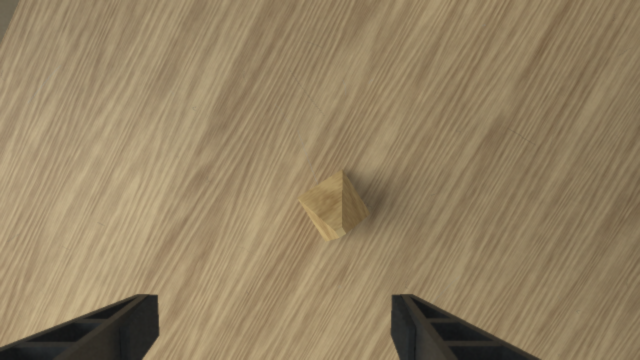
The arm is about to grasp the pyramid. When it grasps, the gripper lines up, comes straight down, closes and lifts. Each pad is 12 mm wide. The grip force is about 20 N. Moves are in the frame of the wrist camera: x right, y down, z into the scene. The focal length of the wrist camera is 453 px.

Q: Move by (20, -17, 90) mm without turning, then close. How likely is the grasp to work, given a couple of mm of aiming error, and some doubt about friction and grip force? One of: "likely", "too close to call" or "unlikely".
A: likely

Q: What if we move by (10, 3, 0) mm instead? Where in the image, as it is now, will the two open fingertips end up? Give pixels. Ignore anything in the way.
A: (194, 326) and (426, 325)
